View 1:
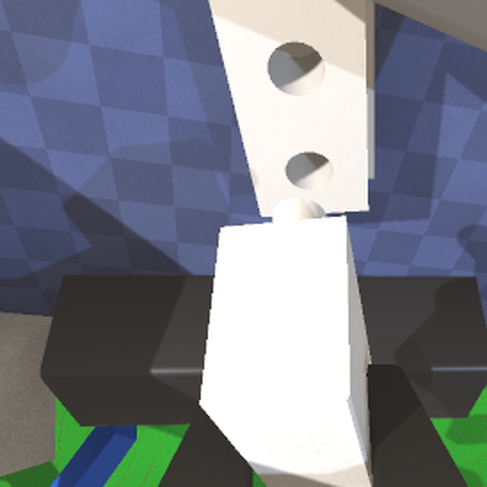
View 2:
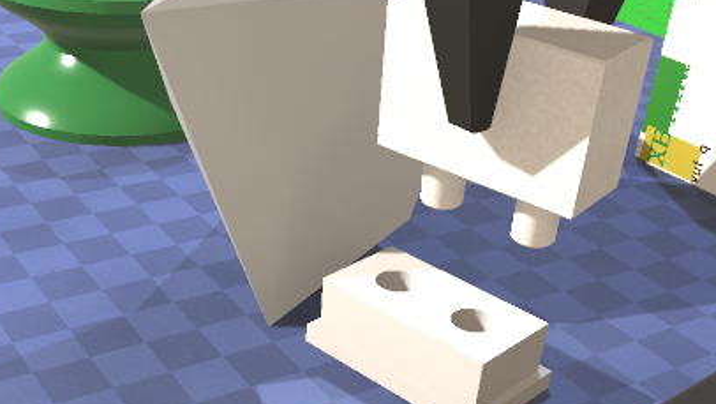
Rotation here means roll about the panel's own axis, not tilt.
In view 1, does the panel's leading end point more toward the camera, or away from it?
away
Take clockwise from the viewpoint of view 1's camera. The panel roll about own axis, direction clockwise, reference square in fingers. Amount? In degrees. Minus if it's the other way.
-9
